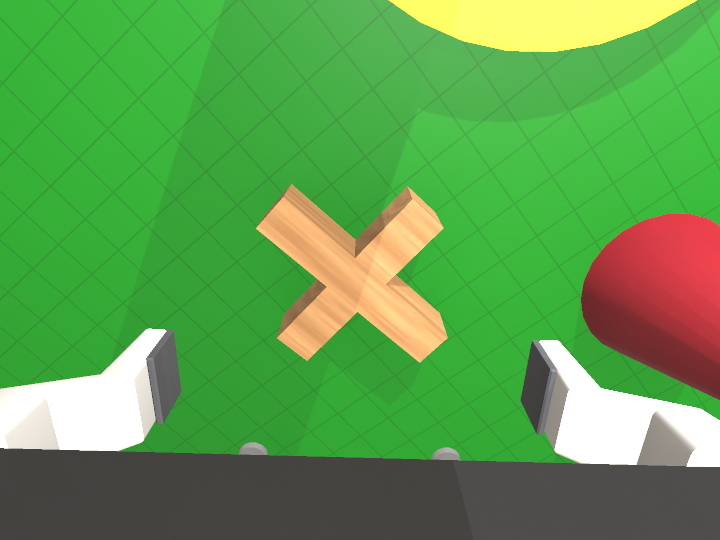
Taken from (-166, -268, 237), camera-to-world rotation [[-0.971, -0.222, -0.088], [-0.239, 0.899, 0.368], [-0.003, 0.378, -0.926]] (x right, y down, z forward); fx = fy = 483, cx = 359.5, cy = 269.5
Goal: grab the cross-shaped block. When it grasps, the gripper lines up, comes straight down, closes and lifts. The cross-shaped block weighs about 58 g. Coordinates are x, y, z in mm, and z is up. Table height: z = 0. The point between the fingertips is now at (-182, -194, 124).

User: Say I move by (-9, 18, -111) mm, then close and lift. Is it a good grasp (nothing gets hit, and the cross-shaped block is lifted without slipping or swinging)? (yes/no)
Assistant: yes

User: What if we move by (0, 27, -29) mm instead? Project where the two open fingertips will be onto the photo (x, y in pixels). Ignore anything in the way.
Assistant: (199, 378) and (471, 385)

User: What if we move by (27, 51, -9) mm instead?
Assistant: (88, 458) and (382, 466)

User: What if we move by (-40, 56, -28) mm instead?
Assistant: (294, 464) and (546, 471)

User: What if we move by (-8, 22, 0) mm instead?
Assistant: (199, 428) and (524, 437)

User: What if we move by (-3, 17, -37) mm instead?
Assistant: (218, 344) and (484, 352)

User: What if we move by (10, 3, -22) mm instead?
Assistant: (169, 323) and (469, 332)

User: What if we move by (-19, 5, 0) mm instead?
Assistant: (243, 388) and (582, 397)
